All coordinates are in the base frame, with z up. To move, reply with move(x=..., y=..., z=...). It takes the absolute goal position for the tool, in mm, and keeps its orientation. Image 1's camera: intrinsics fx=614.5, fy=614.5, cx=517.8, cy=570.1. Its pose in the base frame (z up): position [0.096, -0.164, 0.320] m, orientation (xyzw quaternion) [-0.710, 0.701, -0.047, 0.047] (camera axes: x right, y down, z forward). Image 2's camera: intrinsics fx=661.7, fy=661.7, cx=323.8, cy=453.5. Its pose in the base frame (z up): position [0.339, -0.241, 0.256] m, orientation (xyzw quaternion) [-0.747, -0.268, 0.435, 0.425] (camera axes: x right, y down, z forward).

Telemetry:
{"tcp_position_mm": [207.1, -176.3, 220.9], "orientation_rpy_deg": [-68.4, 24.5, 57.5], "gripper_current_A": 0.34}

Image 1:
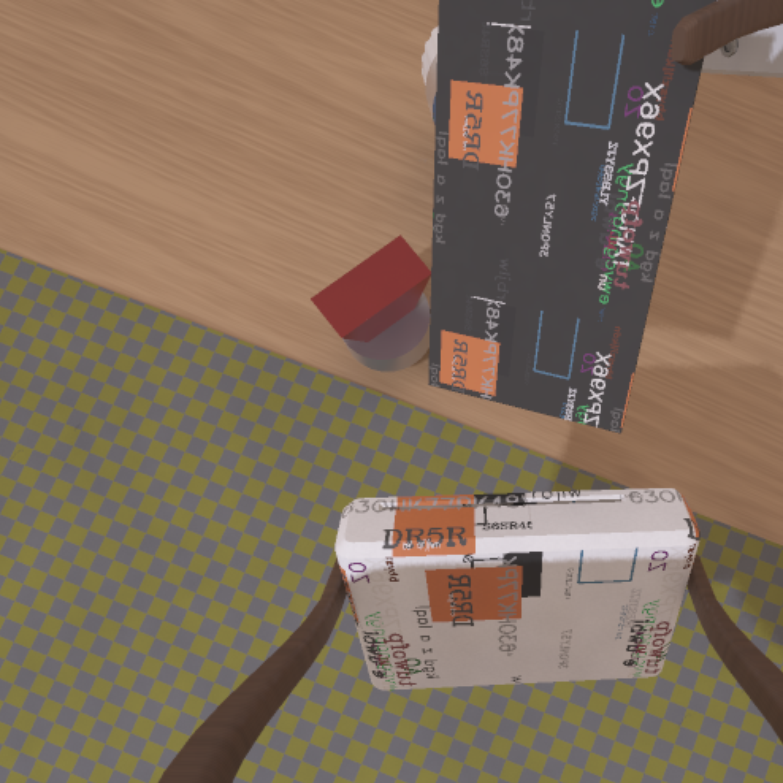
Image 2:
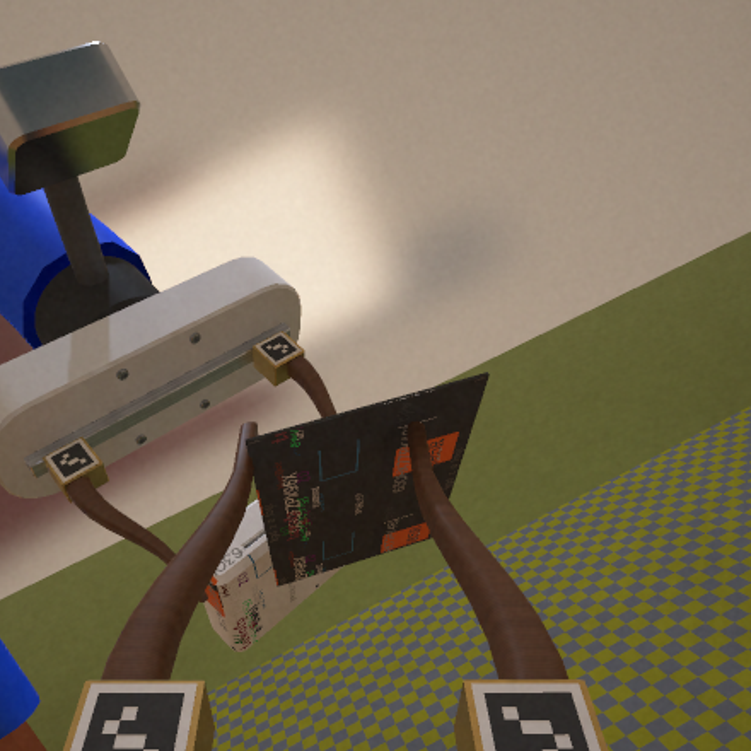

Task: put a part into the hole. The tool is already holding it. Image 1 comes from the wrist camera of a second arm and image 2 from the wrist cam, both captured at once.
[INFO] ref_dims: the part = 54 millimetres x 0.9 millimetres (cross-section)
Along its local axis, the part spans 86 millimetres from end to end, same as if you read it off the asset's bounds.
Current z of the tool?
220.9 mm

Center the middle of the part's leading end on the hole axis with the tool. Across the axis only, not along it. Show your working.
Now at [207.1, -176.3, 220.9]
Move by [-26.5, 3.9, 20.4]
x: 207.1 - 26.5 = 180.6
y: -176.3 + 3.9 = -172.4
z: 220.9 + 20.4 = 241.3
Final answer: move(x=180.6, y=-172.4, z=241.3)

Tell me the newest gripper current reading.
0.34 A
